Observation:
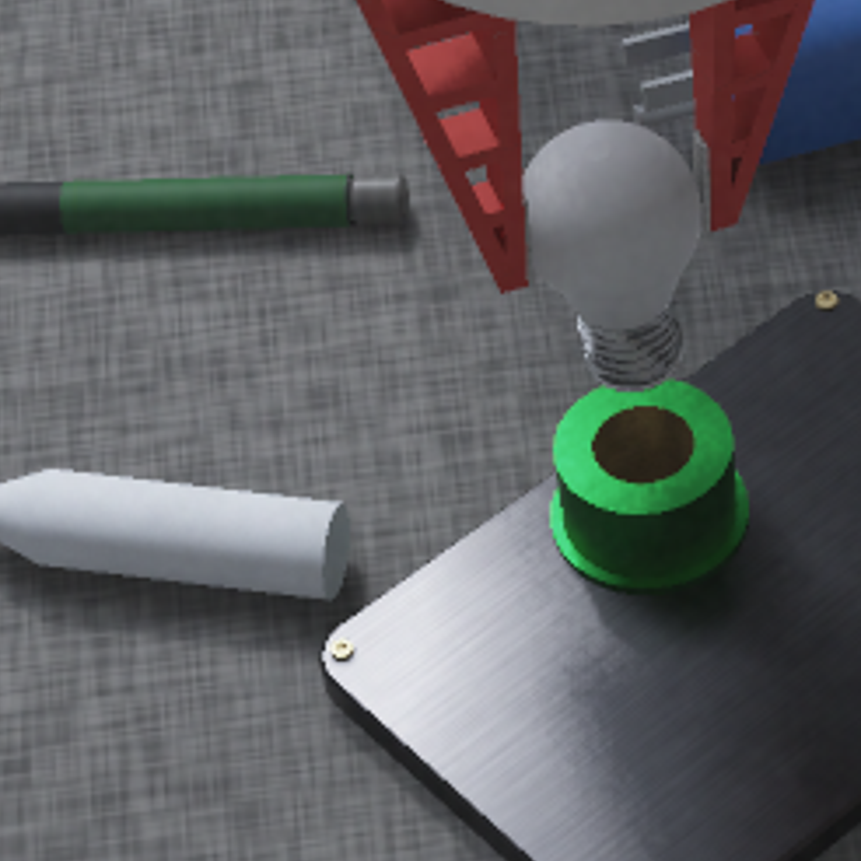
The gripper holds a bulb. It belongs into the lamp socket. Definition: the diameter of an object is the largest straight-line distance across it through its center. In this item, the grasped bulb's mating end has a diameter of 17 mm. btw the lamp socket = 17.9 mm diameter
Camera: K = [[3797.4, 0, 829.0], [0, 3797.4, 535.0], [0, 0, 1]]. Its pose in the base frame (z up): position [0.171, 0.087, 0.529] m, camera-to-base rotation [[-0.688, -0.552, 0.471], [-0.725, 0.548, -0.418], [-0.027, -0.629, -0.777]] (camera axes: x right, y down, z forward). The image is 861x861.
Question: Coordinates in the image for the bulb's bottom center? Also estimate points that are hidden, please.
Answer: (634, 357)
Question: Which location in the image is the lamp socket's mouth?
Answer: (643, 444)
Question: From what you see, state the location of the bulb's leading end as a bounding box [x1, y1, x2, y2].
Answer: [589, 322, 680, 392]
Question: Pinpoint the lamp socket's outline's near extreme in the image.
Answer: (647, 483)
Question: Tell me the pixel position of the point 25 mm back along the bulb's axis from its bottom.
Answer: (617, 258)
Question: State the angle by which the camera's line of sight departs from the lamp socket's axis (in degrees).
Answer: 41°
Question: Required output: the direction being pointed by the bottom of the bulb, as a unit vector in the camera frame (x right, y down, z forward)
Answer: [0.08, 0.61, 0.79]
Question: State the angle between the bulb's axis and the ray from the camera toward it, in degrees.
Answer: 41°
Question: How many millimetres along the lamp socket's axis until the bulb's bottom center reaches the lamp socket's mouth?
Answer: 22.9 mm
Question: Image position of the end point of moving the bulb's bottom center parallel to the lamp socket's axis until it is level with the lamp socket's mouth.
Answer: (643, 445)
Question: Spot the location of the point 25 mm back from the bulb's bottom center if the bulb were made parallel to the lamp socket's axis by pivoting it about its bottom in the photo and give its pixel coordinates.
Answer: (624, 255)
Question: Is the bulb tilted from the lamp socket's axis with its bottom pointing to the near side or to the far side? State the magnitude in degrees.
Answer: far side, 1°
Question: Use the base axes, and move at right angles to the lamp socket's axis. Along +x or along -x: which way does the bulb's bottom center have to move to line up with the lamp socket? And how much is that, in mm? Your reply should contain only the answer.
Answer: +x, 0.2 mm
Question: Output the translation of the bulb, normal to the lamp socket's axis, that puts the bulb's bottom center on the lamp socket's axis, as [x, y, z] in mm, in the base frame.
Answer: [0.2, -0.1, 0.0]
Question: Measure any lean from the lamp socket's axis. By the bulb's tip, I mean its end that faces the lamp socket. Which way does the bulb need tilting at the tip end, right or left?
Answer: Left
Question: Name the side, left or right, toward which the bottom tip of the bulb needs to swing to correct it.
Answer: left
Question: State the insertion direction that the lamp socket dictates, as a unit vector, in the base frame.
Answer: [0.00, 0.00, -1.00]
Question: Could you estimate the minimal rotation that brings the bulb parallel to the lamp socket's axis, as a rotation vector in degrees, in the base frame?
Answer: [3, -1, 0]
